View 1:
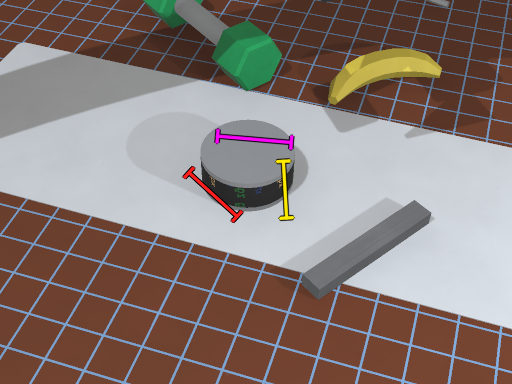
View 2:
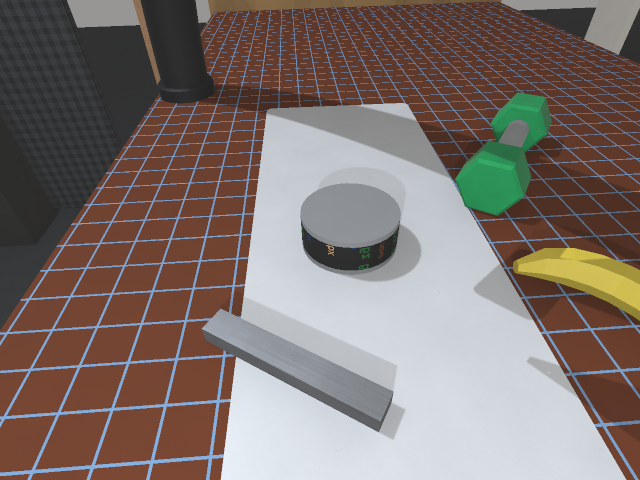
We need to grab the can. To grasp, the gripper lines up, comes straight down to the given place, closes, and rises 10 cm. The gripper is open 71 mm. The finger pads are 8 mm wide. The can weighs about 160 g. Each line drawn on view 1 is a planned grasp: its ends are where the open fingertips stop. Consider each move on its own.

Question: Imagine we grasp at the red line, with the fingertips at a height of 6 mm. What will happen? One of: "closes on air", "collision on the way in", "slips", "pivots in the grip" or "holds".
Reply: slips

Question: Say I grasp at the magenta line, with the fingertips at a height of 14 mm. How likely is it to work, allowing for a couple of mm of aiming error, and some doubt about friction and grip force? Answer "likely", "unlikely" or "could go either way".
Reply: unlikely
